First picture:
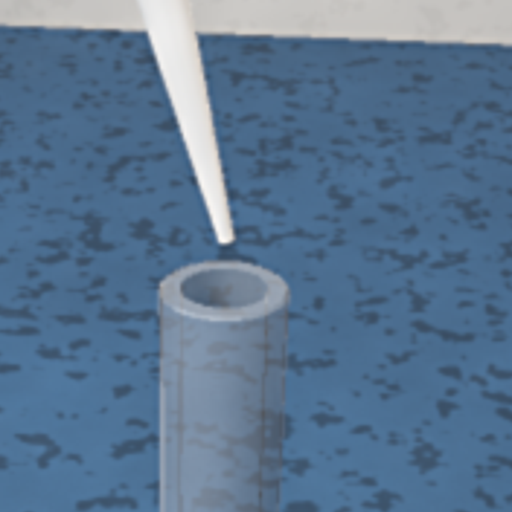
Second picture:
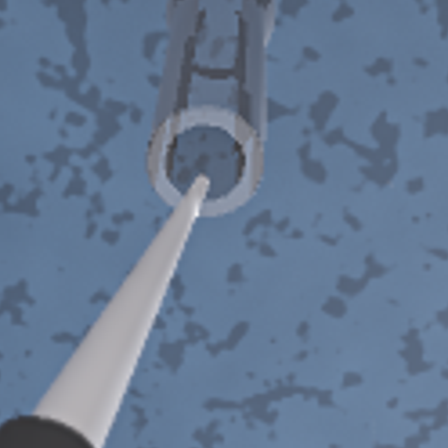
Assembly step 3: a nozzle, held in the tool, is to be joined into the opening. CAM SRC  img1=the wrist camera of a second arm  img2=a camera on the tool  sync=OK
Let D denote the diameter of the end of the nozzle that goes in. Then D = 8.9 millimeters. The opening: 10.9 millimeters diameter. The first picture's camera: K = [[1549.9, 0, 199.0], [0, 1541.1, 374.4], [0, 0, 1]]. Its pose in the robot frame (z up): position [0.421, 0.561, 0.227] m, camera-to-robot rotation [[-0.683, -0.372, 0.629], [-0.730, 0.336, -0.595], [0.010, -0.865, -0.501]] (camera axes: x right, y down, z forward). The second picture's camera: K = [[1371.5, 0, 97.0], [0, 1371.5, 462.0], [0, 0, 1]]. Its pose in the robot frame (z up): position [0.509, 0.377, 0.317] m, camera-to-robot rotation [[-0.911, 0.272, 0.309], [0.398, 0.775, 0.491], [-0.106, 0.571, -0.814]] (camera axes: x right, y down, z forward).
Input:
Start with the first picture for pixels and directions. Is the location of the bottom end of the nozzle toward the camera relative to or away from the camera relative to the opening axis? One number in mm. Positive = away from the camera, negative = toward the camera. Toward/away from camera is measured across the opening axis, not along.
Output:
0.1

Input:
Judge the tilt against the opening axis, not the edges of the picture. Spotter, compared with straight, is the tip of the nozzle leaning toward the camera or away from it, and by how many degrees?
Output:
Toward the camera, 9.9°

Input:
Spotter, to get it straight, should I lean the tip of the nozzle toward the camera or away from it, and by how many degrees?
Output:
Away from the camera, 9.9°

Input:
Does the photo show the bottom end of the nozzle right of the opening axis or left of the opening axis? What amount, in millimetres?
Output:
right, 0.2 mm

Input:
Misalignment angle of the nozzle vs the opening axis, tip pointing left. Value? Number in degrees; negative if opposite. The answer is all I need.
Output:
-15.3

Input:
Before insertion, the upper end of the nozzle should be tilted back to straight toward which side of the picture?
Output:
Right

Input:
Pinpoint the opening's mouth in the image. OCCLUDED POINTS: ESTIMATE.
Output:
(224, 288)

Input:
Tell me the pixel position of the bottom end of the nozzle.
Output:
(226, 240)

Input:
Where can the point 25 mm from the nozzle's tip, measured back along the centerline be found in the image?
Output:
(173, 38)

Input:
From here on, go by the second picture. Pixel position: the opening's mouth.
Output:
(204, 163)

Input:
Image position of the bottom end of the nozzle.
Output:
(202, 181)

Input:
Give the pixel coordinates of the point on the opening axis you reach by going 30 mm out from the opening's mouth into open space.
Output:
(193, 264)

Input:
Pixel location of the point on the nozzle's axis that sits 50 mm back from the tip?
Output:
(63, 436)

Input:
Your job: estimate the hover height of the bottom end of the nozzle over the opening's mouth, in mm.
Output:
6.4 mm

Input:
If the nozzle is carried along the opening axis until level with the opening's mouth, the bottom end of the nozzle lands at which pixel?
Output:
(204, 162)

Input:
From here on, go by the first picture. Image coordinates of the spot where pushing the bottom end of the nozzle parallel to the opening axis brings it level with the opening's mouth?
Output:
(225, 287)
